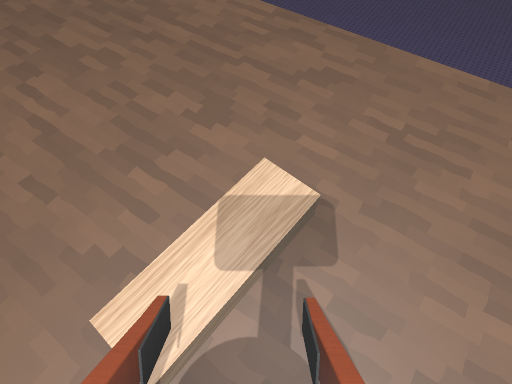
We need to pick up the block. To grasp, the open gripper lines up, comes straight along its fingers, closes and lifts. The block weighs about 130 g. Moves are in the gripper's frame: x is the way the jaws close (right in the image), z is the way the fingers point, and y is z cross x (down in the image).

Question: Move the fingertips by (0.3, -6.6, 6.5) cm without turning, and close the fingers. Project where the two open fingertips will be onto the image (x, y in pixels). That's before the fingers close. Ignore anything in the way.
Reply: (198, 157) and (297, 158)

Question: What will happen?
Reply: The fingers miss it, and close on air.
